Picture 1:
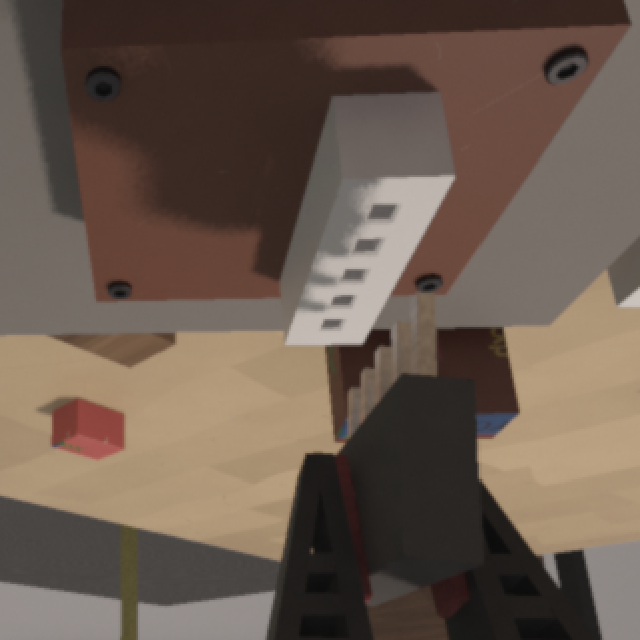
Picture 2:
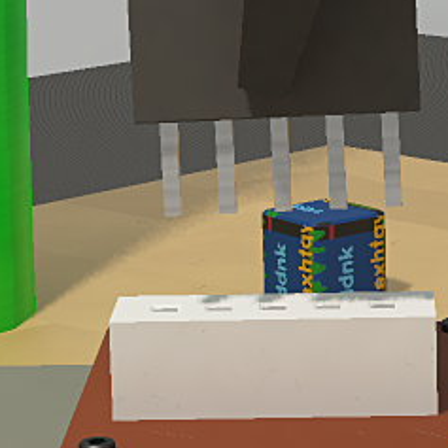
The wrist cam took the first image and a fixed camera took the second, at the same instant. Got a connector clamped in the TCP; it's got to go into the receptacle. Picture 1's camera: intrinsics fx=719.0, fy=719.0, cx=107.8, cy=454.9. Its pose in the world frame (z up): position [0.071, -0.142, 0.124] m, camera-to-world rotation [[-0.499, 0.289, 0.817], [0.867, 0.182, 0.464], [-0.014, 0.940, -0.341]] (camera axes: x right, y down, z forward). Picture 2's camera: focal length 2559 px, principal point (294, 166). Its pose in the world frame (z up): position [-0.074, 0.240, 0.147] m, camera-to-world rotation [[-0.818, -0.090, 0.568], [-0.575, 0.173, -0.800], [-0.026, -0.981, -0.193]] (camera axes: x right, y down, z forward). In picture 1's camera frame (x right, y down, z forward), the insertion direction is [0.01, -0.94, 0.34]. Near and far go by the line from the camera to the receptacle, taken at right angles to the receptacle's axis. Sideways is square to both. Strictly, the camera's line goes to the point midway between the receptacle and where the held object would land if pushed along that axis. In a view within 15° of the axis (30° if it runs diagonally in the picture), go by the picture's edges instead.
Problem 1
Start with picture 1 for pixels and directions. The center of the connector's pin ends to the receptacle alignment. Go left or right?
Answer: Left
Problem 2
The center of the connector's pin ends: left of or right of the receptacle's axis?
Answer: Right
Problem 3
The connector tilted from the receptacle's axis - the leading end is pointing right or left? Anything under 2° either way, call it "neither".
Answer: Right
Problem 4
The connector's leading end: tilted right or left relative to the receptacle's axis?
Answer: Right
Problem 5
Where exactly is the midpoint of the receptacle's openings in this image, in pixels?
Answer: (354, 276)
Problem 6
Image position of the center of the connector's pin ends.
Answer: (385, 350)
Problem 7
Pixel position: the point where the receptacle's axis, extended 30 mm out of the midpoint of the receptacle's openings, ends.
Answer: (374, 443)
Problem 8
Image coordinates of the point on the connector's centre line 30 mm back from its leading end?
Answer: (386, 536)
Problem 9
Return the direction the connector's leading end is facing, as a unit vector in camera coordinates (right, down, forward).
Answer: [0.12, -0.94, 0.31]
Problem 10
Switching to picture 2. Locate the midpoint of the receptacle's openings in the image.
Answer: (274, 306)
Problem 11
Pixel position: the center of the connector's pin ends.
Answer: (283, 210)
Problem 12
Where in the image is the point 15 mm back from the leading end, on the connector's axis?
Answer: (278, 107)
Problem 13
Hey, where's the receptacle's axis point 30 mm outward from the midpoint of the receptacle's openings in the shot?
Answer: (268, 105)
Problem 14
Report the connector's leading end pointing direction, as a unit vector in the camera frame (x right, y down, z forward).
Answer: [0.05, 0.99, 0.09]
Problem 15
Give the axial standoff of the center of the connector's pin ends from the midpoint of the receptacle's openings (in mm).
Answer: 15.0 mm
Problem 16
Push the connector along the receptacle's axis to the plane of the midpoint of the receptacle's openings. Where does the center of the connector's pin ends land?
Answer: (286, 310)
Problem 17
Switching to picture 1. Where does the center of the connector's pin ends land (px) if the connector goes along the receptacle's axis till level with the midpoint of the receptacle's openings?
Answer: (374, 269)
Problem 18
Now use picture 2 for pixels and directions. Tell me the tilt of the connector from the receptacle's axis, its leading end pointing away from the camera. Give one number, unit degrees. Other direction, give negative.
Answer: -6
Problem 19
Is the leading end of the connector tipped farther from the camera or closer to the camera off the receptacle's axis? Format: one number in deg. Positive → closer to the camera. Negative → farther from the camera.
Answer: 6
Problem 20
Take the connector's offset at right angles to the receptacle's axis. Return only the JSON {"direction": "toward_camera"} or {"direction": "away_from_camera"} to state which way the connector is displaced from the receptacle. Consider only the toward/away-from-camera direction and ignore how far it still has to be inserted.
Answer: {"direction": "toward_camera"}
